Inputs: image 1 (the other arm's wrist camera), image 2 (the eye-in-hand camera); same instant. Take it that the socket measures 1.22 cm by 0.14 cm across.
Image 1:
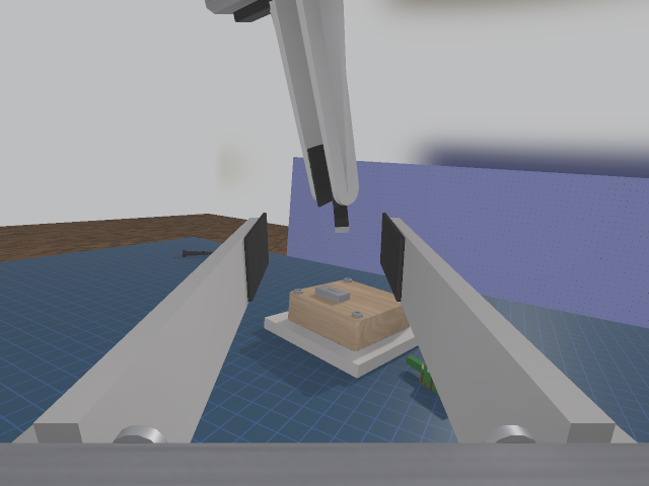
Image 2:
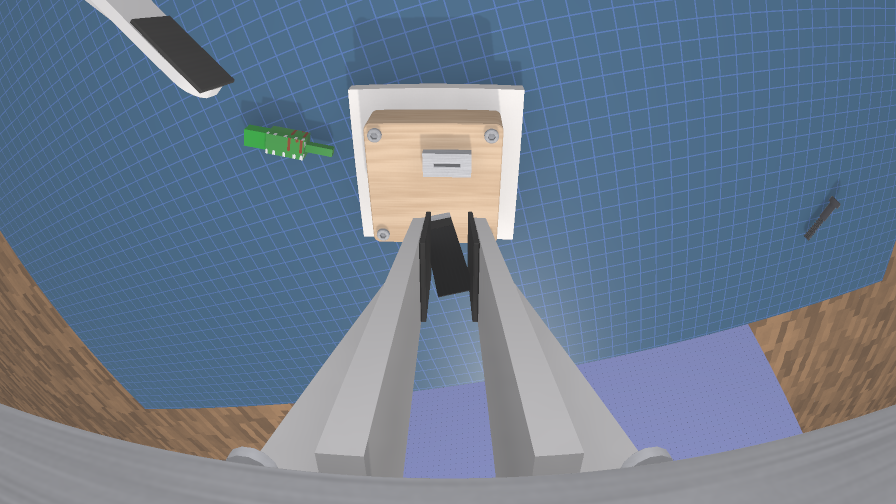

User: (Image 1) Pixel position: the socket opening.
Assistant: (332, 290)

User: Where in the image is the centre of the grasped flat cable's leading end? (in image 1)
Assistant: (342, 232)

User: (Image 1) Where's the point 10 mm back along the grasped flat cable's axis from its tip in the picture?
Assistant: (341, 218)

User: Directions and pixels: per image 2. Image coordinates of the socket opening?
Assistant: (446, 165)

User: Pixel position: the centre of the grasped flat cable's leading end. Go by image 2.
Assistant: (435, 215)

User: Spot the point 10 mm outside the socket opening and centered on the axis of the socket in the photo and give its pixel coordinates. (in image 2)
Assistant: (445, 175)

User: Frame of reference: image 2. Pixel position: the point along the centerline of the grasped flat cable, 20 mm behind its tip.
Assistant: (442, 242)

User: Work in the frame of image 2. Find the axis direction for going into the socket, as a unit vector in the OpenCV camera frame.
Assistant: [0.04, -0.59, 0.81]

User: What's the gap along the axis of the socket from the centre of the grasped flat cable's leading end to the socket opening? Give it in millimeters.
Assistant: 42.1 mm

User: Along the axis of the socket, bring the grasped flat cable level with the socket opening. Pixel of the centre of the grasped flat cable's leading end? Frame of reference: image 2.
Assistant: (441, 168)

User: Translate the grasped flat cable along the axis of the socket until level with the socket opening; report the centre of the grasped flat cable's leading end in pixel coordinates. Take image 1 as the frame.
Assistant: (336, 290)

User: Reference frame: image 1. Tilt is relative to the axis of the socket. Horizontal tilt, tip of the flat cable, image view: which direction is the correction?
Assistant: Left

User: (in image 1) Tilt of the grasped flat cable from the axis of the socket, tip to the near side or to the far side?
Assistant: near side

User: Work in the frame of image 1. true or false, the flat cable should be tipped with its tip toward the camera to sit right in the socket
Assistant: false

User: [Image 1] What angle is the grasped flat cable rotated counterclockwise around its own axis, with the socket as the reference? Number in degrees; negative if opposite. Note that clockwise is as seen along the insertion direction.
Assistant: 8

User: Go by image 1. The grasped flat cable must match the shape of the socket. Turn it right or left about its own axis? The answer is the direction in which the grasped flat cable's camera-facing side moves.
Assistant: left

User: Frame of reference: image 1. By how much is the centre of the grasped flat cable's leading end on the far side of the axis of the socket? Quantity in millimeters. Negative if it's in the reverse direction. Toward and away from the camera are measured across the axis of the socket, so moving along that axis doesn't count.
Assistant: -0.6

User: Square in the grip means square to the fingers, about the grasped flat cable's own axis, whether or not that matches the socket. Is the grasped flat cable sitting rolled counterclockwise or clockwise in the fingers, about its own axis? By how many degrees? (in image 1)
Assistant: 8° counterclockwise

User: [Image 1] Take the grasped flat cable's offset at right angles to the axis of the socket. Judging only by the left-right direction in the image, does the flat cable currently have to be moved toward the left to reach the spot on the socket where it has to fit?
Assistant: Yes

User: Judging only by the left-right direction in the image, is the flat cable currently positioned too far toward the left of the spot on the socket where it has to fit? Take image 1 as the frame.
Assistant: No
